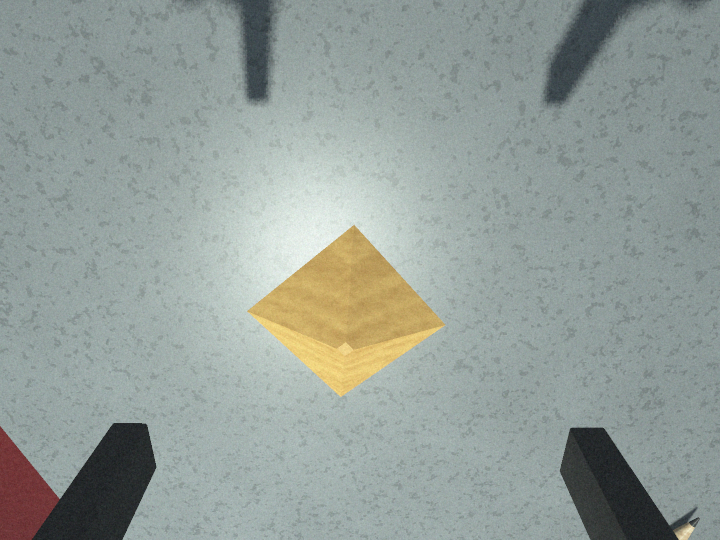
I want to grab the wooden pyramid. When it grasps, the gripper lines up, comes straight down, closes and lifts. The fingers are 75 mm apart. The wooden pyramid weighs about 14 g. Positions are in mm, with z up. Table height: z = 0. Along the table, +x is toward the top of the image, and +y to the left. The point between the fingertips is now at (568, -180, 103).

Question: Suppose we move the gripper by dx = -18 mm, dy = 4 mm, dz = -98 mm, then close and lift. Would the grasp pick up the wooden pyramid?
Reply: No.

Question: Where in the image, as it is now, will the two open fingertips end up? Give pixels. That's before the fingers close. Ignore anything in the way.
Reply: (248, 285) and (450, 287)

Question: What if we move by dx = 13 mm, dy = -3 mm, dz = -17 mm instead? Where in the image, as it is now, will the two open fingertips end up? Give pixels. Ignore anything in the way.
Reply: (187, 333) and (559, 336)

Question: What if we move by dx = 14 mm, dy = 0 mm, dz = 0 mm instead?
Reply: (137, 383) and (579, 387)

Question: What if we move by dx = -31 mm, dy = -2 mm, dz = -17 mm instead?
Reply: (209, 491) and (523, 494)
